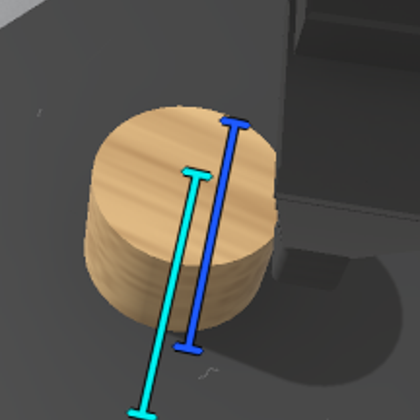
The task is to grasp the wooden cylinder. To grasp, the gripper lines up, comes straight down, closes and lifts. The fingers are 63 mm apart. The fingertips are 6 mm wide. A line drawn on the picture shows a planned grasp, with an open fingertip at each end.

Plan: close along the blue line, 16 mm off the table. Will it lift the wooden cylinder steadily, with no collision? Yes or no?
Yes
